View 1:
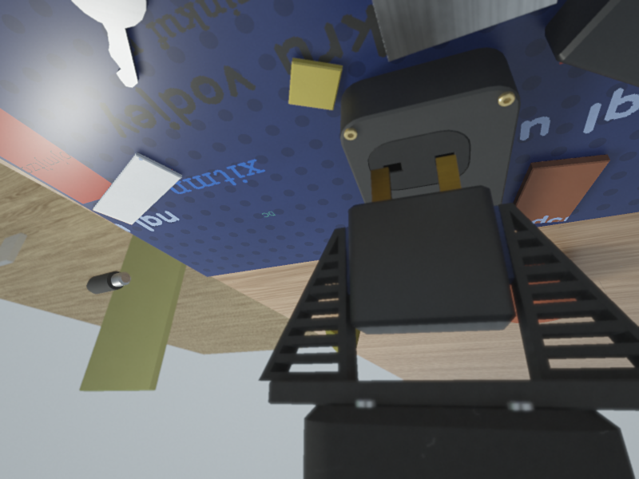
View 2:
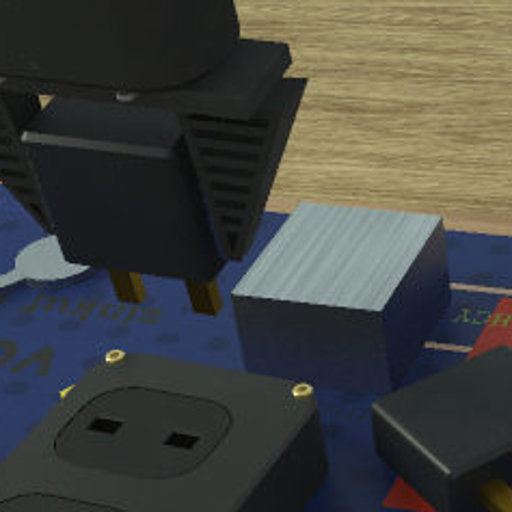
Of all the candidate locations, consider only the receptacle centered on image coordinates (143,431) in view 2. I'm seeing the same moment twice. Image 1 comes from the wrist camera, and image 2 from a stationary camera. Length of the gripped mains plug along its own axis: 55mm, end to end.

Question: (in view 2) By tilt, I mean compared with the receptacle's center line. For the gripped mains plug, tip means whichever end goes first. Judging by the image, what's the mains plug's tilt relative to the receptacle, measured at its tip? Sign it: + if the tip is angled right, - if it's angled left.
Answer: 4°

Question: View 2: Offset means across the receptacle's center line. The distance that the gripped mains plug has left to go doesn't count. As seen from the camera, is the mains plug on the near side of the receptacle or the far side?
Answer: far

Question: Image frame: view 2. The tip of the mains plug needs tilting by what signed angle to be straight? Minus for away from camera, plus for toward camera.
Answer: +5°

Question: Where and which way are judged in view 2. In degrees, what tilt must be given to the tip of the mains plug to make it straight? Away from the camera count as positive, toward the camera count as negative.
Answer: -5°

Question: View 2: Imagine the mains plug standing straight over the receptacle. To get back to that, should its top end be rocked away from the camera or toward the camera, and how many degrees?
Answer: Away from the camera, 5 degrees.

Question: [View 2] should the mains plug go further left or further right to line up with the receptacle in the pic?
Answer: further left
